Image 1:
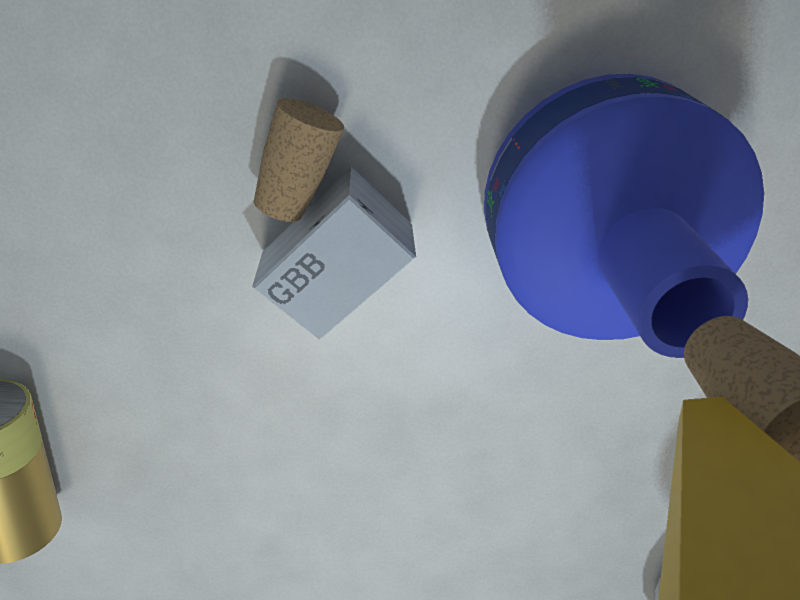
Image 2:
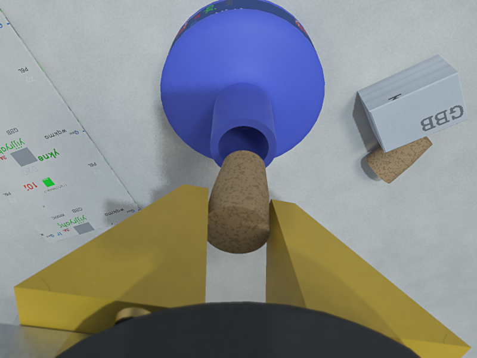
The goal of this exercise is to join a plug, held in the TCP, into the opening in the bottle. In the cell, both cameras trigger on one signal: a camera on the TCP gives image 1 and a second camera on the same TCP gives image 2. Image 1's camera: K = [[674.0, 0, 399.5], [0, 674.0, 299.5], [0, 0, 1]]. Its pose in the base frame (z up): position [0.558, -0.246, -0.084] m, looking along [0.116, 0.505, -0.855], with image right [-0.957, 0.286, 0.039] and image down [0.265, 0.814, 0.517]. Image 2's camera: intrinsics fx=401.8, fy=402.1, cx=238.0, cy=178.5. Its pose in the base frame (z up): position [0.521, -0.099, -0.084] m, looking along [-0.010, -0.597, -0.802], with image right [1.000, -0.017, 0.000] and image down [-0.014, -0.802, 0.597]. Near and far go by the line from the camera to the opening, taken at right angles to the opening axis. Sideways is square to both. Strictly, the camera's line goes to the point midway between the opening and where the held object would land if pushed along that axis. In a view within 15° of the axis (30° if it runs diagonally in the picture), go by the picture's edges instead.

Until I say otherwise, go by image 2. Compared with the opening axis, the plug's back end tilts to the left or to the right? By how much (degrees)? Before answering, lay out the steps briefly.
Tip at x=243, y=168
20 mm back along its center line: x=237, y=217
If it were straight, that would be at x=244, y=215
The difference has a component of 7.4 px to the left
At about 4.08 px/mm, that's 7.4 / 4.08 = 1.8 mm
Its back end leans asin(1.8 / 20) = 5° that way, so its tip points to the right
Answer: Left, 5 degrees
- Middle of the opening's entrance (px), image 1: x=692, y=313
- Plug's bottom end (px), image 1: x=717, y=346
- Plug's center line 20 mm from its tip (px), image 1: x=789, y=417
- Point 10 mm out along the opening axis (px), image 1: x=716, y=344
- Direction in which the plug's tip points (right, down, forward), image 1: [-0.12, -0.46, 0.88]
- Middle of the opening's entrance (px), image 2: x=243, y=148
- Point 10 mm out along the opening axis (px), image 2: x=243, y=166
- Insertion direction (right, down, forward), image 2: [0.00, -0.60, 0.80]
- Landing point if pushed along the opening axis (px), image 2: x=243, y=148
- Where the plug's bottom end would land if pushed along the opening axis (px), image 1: x=692, y=313
